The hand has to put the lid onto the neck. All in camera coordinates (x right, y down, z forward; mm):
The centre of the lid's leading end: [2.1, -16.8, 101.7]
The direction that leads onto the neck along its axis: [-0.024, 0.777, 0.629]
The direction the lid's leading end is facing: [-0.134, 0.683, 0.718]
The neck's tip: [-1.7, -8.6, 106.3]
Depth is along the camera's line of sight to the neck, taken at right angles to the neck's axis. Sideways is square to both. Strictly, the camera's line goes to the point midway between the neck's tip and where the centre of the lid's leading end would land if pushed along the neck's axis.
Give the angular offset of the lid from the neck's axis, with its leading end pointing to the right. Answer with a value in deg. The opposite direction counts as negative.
-6
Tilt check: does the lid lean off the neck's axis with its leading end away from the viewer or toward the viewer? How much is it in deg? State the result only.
away, 7°
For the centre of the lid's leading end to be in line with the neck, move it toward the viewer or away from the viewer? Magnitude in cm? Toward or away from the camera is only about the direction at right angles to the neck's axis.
toward, 0.2 cm
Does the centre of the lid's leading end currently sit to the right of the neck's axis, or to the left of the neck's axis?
right
